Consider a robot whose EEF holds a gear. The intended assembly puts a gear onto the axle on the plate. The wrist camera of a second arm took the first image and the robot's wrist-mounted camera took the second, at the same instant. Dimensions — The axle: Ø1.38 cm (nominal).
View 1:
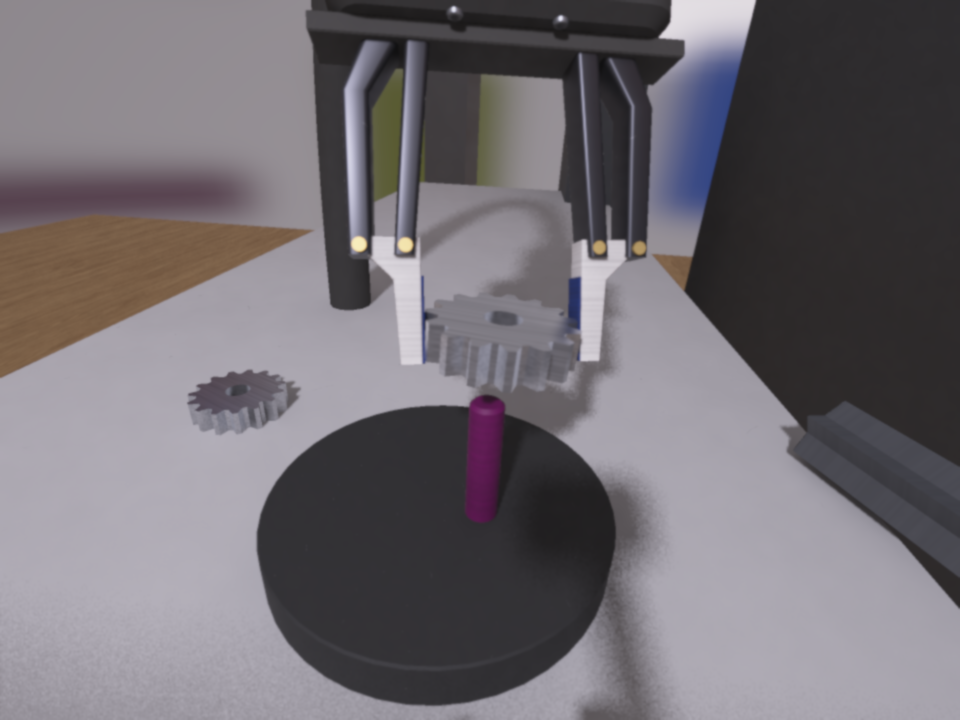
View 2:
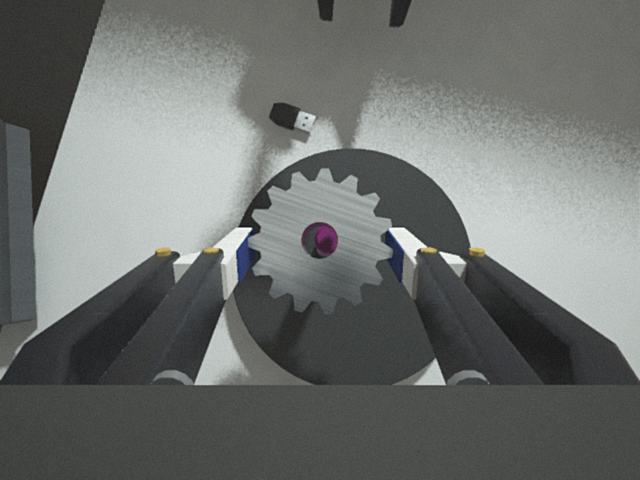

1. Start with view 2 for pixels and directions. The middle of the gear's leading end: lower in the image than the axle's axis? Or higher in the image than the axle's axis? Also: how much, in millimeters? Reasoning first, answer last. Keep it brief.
Leading end at (321, 243), axle at (329, 238)
Gap along the axis ≈ 18.3 mm
Pushed straight on, it lands at (321, 245)
Its miss has a component of 6.9 px down in the image
Scale that way ≈ 2.11 px/mm
Offset = 6.9 / 2.11 = 3.3 mm
=> 3.3 mm lower

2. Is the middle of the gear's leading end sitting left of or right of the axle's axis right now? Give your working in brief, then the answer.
Leading end at (321, 243), axle at (329, 238)
Gap along the axis ≈ 18.3 mm
Pushed straight on, it lands at (321, 245)
Its miss has a component of 7.8 px left
Scale that way ≈ 2.12 px/mm
Offset = 7.8 / 2.12 = 3.7 mm
=> left
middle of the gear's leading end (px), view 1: (498, 354)
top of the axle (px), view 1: (487, 401)
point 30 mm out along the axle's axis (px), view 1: (492, 328)
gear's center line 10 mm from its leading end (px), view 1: (502, 329)
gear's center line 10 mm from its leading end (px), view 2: (320, 241)
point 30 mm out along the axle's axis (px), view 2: (330, 232)
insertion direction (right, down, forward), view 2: [0.00, 0.08, 1.00]
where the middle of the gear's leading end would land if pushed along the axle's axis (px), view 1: (495, 397)

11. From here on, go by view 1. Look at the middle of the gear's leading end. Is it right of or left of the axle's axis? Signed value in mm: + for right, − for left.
+3.0

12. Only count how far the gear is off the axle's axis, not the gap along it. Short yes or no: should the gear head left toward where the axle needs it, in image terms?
Yes
